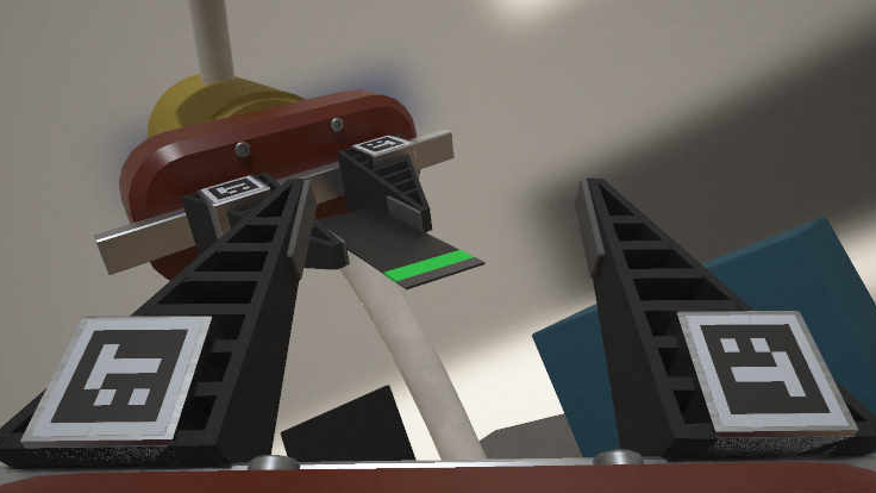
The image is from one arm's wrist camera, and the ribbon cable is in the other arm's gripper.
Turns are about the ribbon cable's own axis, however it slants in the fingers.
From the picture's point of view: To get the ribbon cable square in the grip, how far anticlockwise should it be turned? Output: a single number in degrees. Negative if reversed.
8

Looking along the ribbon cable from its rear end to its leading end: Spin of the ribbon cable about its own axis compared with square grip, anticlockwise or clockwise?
anticlockwise

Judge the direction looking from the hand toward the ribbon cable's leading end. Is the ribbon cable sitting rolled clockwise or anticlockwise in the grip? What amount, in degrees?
anticlockwise, 8°
